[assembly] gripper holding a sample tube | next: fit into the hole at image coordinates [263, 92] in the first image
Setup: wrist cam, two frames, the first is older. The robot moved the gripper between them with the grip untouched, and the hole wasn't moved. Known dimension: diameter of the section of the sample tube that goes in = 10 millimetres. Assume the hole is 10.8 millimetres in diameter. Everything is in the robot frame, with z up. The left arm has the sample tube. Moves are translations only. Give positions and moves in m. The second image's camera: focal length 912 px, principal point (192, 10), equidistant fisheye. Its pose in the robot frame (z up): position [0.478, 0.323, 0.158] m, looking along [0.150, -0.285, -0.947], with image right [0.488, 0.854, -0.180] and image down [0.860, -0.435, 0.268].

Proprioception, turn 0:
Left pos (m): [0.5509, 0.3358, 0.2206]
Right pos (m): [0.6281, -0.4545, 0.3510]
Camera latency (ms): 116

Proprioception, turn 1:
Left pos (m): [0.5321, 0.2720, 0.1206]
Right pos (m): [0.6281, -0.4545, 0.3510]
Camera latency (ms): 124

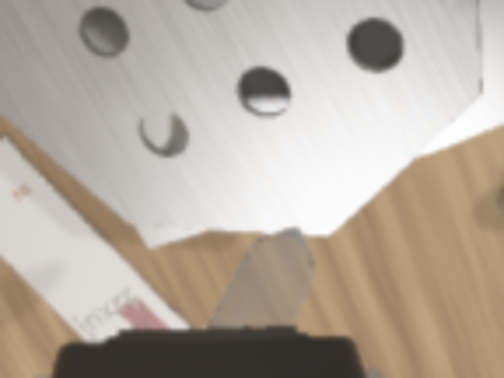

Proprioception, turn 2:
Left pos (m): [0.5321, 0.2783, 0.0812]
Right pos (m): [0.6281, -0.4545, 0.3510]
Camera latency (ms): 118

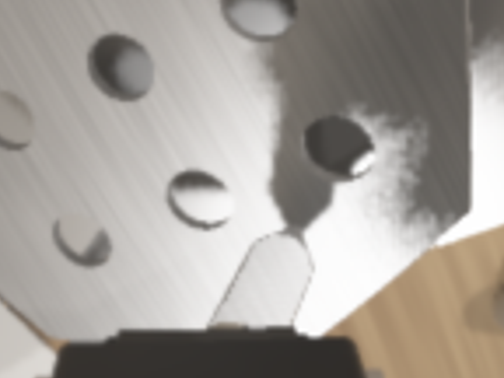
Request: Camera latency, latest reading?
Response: 118 ms
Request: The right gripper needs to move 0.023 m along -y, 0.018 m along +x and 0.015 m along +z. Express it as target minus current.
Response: [0.0180, -0.0230, 0.0150]
